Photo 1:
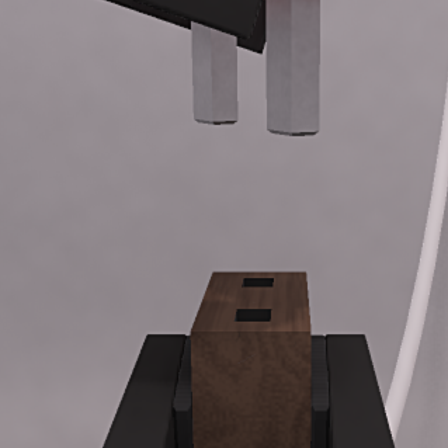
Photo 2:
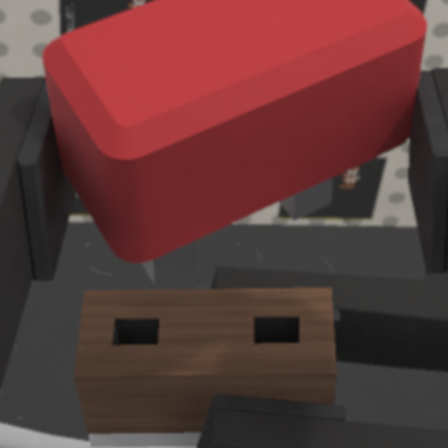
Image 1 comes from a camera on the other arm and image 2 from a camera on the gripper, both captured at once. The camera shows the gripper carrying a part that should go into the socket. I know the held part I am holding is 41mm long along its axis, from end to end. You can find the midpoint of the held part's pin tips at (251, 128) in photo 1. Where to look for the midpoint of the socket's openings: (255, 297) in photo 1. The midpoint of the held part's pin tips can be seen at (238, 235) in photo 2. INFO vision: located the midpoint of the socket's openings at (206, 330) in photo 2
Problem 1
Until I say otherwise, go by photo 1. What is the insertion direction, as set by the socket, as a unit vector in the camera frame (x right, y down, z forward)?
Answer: [0.00, 0.96, 0.27]
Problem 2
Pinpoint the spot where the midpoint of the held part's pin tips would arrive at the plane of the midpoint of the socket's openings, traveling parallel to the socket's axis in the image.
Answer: (253, 306)
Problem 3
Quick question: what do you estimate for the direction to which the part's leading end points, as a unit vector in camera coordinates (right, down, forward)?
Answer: [0.00, 0.96, 0.29]
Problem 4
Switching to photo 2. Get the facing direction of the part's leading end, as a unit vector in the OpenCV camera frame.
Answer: [-0.01, 0.70, 0.71]
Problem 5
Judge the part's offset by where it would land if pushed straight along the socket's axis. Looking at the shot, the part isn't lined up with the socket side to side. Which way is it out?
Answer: Right
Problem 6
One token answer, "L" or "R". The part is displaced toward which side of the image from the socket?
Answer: R
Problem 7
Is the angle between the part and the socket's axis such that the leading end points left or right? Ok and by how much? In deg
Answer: left, 1°
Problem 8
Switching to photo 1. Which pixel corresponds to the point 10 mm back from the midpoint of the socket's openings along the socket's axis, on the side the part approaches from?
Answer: (255, 230)
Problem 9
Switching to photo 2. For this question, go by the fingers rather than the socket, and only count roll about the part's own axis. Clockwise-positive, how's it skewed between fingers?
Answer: -30°
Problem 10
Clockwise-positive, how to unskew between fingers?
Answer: +30°
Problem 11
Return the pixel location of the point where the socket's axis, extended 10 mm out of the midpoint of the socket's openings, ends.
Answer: (203, 294)
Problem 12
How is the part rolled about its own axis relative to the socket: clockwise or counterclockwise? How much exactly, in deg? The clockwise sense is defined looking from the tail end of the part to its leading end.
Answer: counterclockwise, 30°
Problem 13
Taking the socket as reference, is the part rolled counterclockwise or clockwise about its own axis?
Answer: counterclockwise
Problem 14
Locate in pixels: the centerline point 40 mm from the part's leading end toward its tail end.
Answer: (237, 27)
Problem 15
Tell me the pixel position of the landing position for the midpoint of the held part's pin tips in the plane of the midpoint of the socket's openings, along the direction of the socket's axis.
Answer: (242, 331)
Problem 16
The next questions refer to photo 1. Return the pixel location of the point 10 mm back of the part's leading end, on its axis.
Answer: (250, 51)
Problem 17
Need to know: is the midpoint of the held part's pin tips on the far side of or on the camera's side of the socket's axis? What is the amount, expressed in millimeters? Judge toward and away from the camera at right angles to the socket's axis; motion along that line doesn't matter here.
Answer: camera's side, 5.7 mm
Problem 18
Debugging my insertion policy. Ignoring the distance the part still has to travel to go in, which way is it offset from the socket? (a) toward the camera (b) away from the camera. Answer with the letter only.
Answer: a
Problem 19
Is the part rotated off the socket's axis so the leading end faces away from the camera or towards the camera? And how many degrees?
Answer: away, 1°
